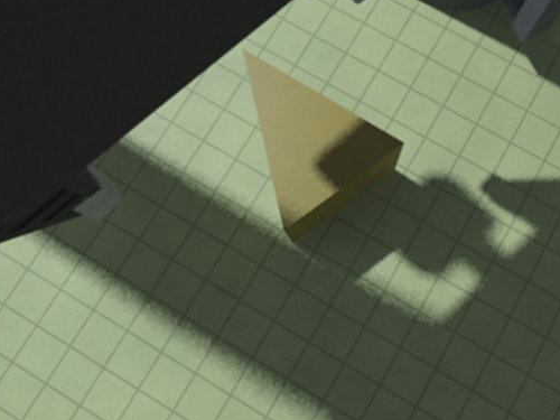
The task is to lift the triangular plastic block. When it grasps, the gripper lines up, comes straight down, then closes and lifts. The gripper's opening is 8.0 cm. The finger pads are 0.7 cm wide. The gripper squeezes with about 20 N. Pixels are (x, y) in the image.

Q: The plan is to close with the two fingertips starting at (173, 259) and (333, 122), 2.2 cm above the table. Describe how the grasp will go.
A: A finger hits the triangular plastic block on the way in.
